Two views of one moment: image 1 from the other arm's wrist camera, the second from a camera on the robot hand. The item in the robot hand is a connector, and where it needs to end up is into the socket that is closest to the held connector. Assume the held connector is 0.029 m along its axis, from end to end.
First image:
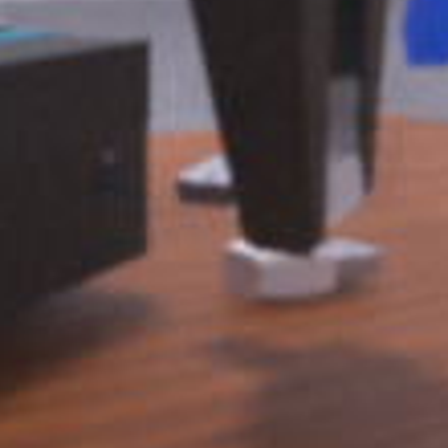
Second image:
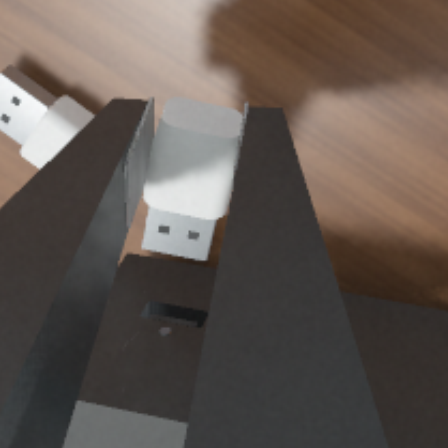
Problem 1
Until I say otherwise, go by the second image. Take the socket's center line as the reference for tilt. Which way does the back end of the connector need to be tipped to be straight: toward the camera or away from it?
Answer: The back end needs to be tipped away from the camera.
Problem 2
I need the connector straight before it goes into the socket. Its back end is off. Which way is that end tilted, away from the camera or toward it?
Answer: Toward the camera.
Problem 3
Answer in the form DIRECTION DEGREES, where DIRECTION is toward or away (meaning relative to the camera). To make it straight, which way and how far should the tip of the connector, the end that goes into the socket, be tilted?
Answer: toward 7.4
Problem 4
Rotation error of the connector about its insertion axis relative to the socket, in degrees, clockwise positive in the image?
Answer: -11.4
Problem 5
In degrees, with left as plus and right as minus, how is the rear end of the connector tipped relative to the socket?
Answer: -9.3°
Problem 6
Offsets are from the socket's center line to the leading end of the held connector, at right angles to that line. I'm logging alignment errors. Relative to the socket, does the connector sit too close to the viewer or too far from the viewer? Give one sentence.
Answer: It sits too close to the viewer.
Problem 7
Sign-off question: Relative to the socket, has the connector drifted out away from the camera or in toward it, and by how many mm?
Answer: In toward the camera, 3.5 mm
